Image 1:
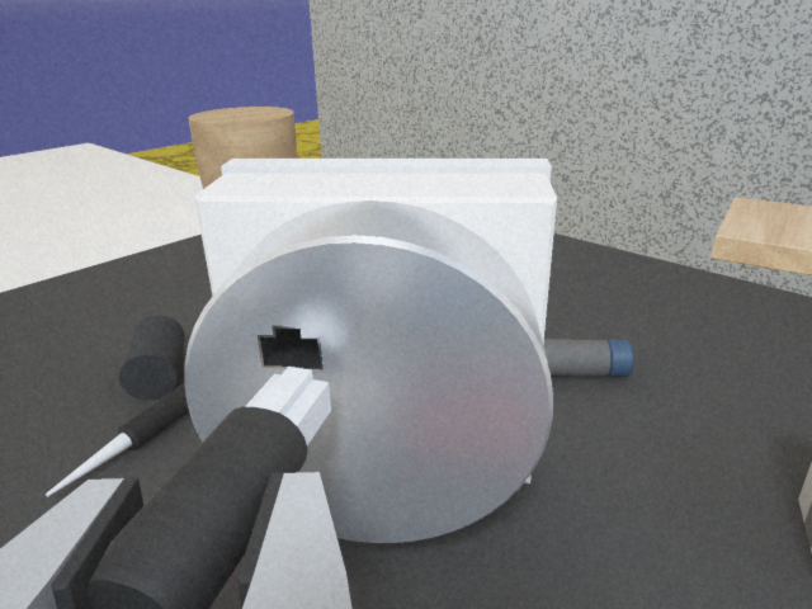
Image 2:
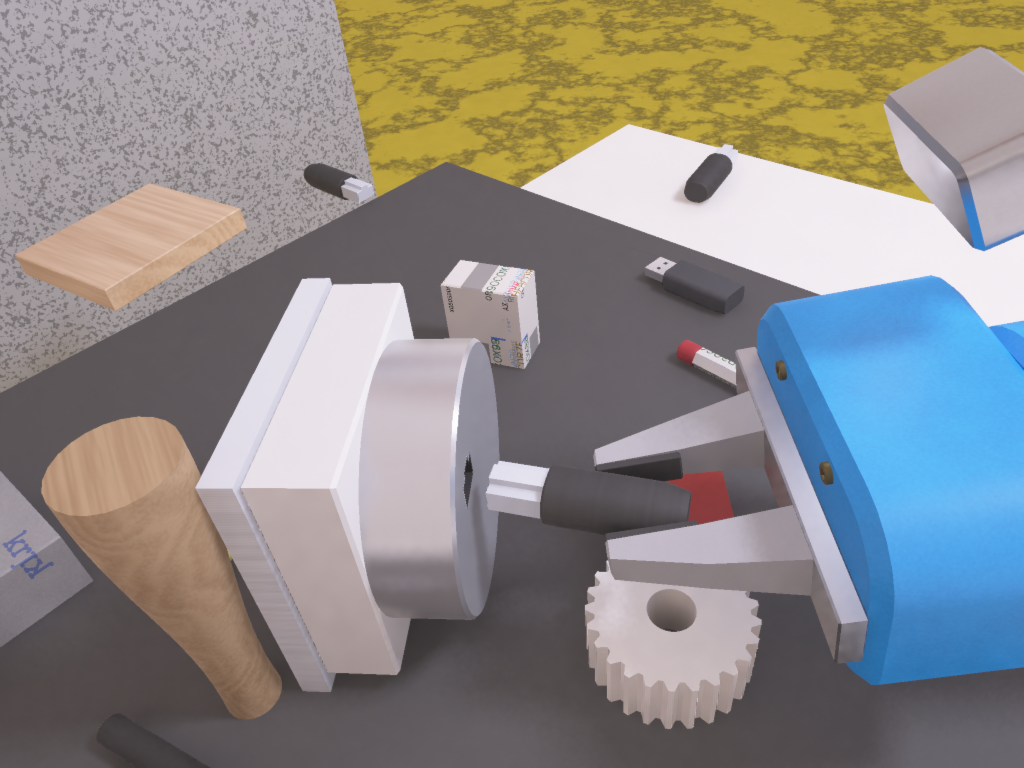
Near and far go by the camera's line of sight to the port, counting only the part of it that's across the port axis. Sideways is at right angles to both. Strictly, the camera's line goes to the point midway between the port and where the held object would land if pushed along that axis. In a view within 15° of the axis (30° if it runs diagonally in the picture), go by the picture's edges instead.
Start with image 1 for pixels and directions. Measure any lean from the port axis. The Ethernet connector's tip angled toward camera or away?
toward

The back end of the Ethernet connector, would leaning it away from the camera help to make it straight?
No

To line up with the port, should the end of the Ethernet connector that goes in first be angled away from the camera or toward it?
away

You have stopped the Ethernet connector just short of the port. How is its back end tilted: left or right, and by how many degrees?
Left, 11°

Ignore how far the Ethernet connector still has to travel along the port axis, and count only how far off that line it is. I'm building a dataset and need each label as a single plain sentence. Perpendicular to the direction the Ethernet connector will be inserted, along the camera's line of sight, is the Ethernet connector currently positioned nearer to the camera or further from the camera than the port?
It is positioned further from the camera.

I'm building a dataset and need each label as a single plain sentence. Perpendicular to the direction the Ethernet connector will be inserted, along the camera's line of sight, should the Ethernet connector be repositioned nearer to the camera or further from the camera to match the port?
It should be repositioned nearer to the camera.

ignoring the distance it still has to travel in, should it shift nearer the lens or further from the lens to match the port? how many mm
nearer the lens, 3.5 mm

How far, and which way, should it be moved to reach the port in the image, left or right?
5.5 mm left
